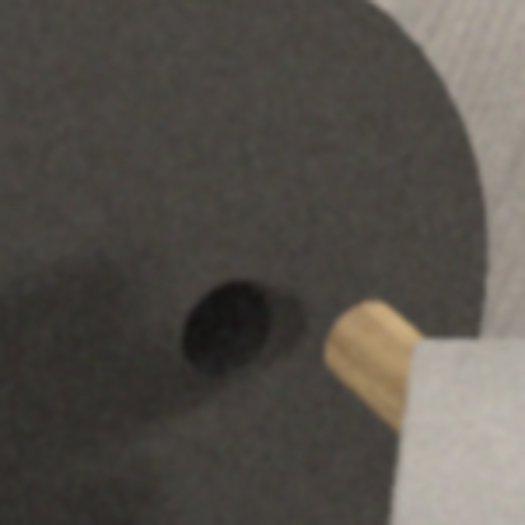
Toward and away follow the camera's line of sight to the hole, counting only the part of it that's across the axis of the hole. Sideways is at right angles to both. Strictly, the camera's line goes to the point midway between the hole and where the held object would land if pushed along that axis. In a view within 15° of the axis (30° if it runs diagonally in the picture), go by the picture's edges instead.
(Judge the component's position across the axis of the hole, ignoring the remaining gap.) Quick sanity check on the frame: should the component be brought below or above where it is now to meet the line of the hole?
Below
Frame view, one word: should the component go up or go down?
down
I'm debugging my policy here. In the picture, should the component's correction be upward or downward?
Downward
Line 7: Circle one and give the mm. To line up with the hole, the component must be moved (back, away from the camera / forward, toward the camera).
Forward, toward the camera, 5.2 mm
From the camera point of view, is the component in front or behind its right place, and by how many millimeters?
Behind, 5.2 mm
